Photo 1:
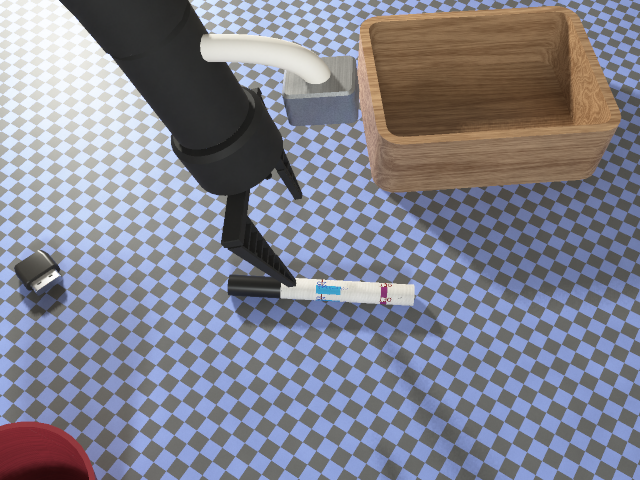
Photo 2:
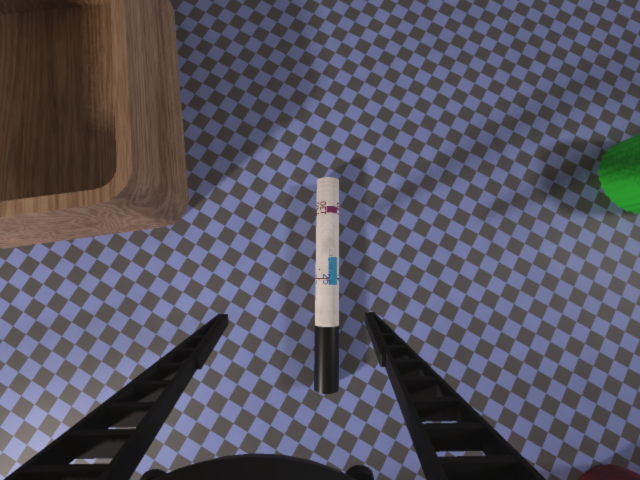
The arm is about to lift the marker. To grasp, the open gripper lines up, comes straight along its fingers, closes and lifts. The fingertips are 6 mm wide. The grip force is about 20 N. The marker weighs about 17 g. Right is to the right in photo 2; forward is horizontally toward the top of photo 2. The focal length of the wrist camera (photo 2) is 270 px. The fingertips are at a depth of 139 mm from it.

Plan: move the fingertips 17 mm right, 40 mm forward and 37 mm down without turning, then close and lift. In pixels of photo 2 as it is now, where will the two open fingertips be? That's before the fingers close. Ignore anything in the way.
(274, 248) and (378, 247)

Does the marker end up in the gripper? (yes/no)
no
